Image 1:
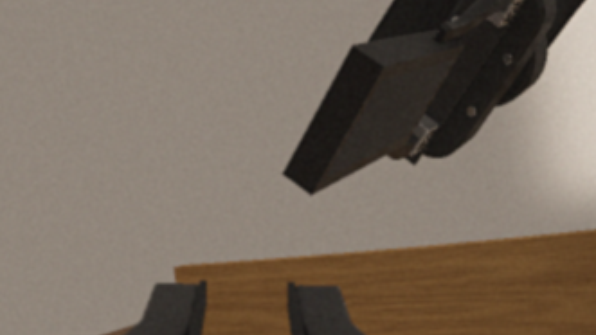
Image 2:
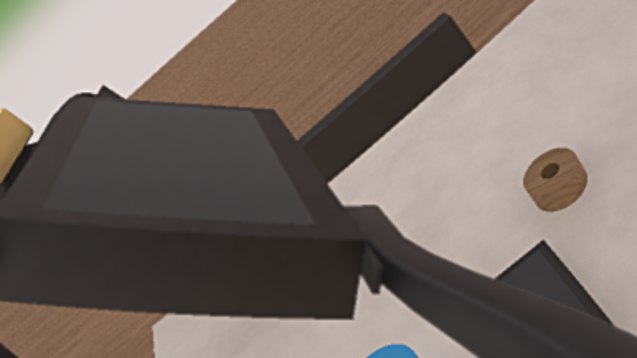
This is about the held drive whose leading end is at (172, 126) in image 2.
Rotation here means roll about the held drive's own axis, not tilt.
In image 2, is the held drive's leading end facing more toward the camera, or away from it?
away

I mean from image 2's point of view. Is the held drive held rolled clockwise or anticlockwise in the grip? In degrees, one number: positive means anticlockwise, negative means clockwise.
-3

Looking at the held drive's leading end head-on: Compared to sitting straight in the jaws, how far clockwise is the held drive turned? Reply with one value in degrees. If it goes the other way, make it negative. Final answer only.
-3

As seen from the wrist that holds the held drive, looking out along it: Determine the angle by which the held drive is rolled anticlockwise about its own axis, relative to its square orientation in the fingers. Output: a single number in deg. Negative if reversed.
-3

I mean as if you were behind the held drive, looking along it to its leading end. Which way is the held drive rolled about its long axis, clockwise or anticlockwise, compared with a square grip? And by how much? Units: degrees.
3 deg clockwise
